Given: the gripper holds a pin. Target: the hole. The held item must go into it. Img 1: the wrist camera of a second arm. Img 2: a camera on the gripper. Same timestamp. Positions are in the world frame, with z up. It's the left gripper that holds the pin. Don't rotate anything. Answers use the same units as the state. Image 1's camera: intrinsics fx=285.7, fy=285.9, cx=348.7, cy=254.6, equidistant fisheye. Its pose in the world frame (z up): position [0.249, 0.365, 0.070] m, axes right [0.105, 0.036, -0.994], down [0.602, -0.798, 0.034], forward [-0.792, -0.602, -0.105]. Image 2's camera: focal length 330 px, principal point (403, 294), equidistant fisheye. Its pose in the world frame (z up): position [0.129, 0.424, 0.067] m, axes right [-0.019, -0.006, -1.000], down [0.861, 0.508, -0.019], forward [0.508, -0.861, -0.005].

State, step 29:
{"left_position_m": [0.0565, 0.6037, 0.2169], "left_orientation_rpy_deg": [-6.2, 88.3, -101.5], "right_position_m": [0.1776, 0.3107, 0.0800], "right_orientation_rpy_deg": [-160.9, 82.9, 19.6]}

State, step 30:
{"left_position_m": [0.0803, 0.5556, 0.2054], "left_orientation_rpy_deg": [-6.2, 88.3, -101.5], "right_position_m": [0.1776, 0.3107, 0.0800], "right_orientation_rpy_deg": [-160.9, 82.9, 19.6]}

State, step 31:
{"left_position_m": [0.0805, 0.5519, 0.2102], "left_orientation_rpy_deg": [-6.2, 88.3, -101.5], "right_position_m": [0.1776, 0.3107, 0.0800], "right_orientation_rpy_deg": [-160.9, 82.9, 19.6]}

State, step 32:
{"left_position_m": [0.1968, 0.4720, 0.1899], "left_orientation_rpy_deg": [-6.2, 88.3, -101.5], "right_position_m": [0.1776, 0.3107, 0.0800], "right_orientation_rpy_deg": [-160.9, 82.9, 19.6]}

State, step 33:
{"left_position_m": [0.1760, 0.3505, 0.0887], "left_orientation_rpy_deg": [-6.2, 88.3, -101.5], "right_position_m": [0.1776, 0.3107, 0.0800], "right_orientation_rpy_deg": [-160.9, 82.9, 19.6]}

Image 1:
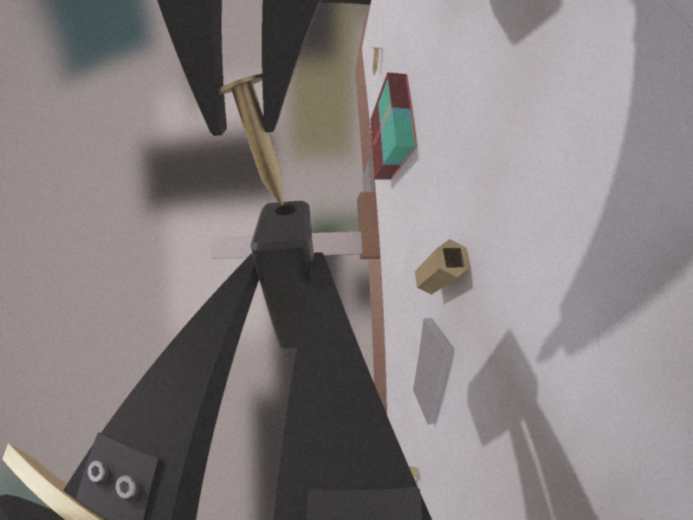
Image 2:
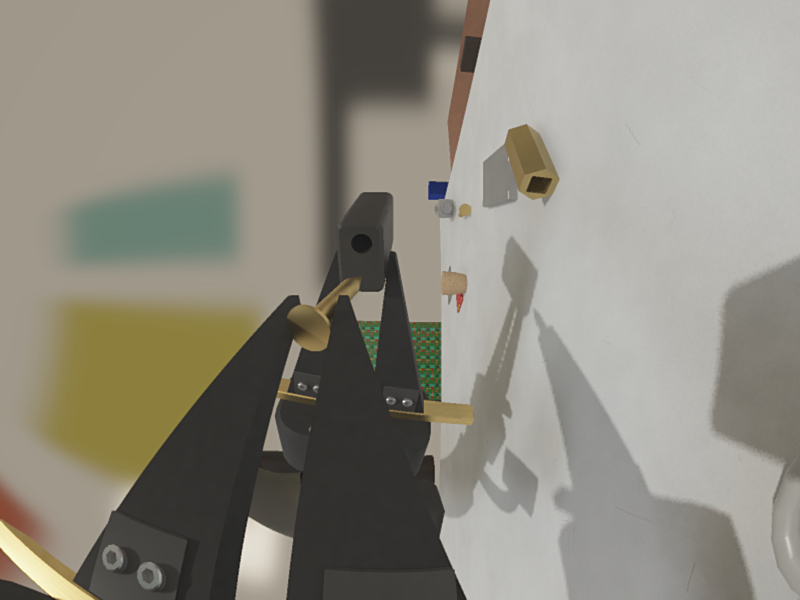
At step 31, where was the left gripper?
[0.0805, 0.5519, 0.2102]
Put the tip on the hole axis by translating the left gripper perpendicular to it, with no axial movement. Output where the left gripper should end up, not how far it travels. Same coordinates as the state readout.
[0.1669, 0.3505, 0.0890]
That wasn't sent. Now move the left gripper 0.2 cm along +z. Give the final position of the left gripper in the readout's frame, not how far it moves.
[0.1760, 0.3505, 0.0907]
